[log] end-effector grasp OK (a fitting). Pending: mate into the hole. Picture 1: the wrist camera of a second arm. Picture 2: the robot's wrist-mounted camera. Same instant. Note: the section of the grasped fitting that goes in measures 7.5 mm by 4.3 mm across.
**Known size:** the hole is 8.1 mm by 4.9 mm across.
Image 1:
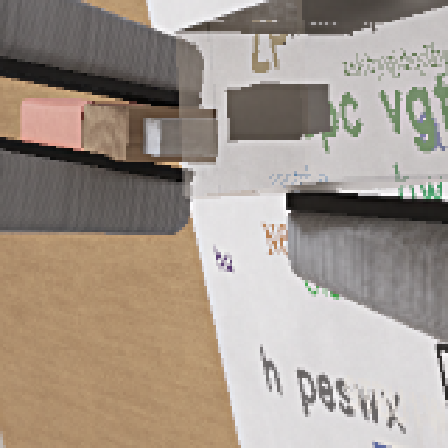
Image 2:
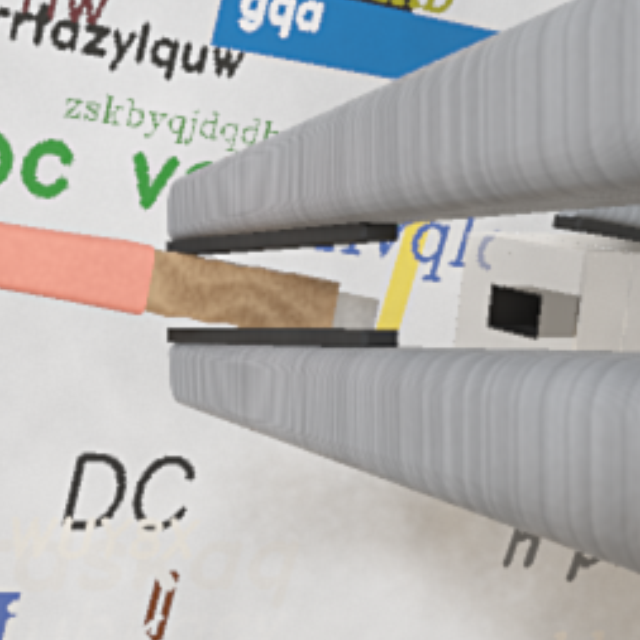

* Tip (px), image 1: (189, 137)
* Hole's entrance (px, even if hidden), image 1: (263, 114)
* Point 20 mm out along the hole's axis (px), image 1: (176, 132)
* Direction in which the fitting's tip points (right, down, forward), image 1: [0.32, 0.04, -0.95]
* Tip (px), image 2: (360, 314)
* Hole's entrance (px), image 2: (514, 311)
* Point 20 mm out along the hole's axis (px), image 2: (380, 312)
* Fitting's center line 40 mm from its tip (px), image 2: (21, 258)
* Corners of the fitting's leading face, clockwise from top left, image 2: (347, 292), (380, 299), (373, 337), (340, 328)
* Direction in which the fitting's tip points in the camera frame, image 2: [0.91, 0.13, 0.39]
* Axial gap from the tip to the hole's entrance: 21 mm
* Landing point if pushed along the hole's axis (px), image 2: (500, 313)
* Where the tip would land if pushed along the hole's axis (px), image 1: (282, 119)
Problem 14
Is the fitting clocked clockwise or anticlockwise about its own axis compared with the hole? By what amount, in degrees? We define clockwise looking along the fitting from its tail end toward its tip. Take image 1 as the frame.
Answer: Anticlockwise, 2°
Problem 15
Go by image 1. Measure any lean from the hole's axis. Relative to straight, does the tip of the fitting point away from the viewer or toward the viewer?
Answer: toward
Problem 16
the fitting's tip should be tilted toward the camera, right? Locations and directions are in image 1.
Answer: no
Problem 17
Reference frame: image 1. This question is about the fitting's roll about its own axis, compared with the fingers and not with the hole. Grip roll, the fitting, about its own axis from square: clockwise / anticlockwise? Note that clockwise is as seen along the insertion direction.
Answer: Clockwise
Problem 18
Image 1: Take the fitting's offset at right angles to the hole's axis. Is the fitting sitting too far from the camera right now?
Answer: Yes
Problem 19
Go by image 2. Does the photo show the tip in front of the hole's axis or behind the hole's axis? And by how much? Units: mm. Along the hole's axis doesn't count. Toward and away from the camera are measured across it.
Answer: Behind, 2 mm
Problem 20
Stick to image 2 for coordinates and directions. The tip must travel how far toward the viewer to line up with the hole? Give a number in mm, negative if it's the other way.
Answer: 2
